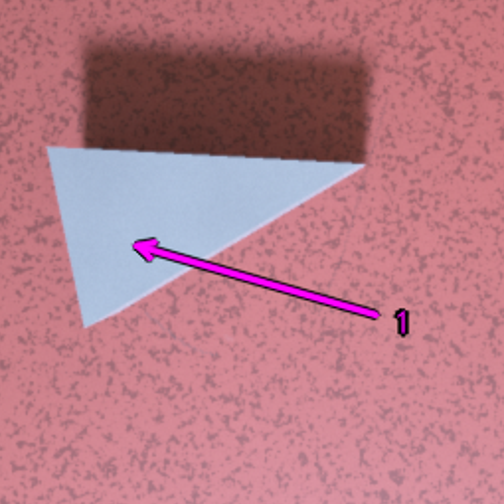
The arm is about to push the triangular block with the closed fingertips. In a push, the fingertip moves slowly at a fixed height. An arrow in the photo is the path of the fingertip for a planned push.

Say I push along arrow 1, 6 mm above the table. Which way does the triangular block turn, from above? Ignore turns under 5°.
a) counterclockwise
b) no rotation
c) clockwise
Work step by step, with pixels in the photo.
The push goes from [375, 314] to [137, 245].
In the photo, it goes mostly left.
The center of mass is at [177, 210]. Projected to the push's height, it's at [183, 209].
The push's line passes below the center of mass.
Pushing left, below the center of mass, turns it clockwise.
Answer: c
